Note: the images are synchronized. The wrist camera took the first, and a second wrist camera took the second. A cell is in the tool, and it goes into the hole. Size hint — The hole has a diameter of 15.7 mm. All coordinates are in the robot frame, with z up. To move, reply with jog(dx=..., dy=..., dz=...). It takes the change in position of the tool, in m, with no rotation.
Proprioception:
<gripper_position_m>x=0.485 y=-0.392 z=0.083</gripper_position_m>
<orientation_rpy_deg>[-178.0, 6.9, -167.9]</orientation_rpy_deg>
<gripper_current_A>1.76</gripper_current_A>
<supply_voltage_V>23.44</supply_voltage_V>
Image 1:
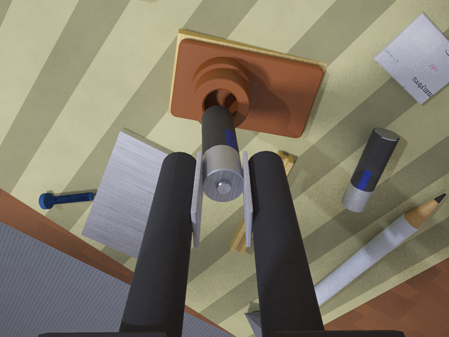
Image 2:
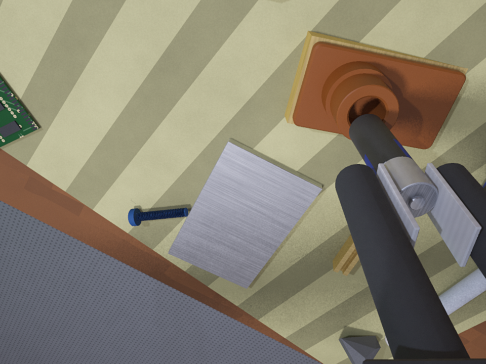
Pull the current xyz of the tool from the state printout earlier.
x=0.485 y=-0.392 z=0.083
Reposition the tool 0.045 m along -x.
jog(dx=-0.045, dy=0.000, dz=0.000)
